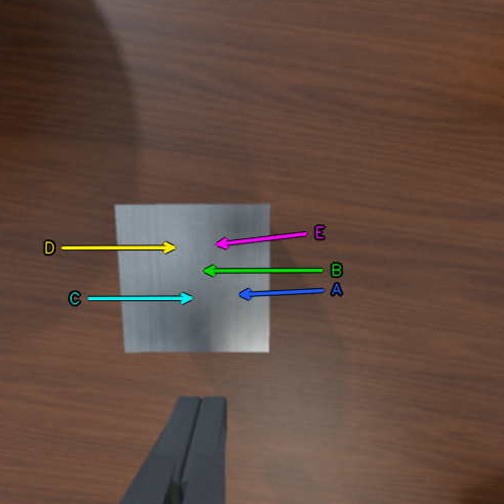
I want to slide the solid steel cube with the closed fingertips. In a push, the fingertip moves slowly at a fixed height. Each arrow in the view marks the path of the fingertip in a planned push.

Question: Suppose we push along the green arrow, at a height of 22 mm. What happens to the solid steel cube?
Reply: It slides along with almost no turn.
